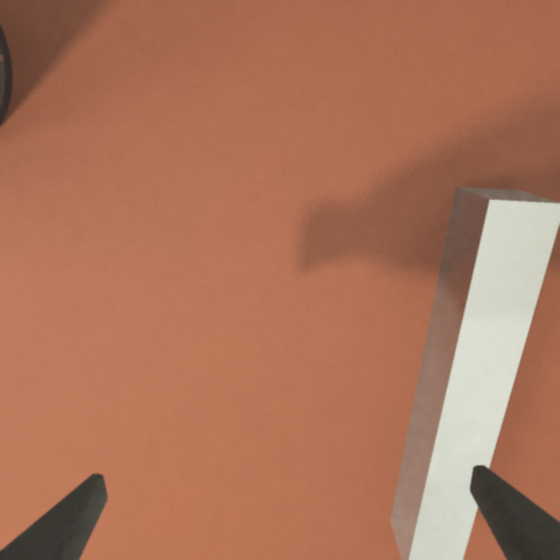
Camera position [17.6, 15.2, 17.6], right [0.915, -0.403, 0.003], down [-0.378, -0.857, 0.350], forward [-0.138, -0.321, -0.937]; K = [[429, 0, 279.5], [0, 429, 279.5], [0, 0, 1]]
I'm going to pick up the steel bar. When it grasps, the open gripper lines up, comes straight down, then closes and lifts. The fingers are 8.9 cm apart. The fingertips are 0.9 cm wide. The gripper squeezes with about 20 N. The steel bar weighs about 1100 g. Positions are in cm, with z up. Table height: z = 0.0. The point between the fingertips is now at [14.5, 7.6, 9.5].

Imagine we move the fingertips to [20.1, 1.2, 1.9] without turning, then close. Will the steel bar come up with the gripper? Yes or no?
Yes

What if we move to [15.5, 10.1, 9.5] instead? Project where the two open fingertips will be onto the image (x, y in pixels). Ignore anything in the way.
[83, 390] and [486, 380]

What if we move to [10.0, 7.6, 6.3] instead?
[26, 449] and [297, 443]

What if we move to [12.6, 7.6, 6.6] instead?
[87, 429] and [372, 423]
